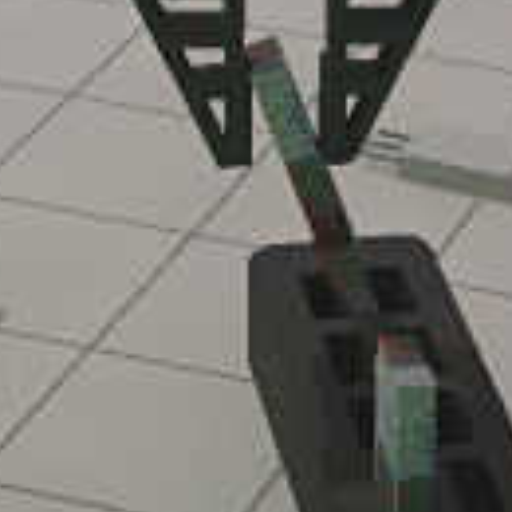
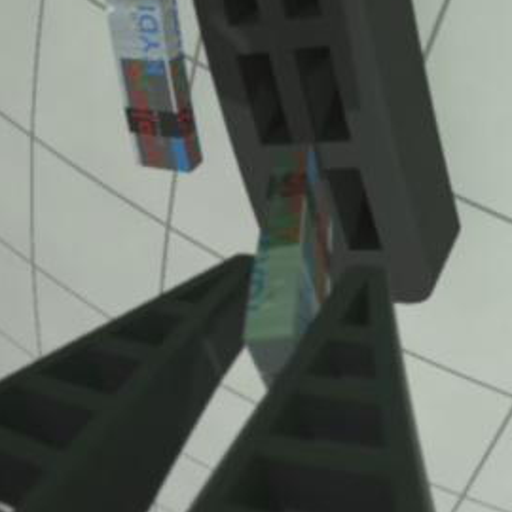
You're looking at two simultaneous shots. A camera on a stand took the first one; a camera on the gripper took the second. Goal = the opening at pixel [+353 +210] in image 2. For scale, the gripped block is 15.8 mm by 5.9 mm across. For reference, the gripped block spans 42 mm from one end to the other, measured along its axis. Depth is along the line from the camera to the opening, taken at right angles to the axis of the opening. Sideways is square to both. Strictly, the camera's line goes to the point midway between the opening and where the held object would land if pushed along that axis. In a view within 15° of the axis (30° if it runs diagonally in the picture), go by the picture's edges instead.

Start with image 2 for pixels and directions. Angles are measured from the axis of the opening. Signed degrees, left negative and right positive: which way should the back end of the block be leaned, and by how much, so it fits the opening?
-19°
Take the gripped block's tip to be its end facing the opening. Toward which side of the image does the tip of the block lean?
Left
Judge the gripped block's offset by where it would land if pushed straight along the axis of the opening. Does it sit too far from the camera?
No.
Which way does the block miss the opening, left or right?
left
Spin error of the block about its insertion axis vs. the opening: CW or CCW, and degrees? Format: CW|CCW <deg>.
CW 5
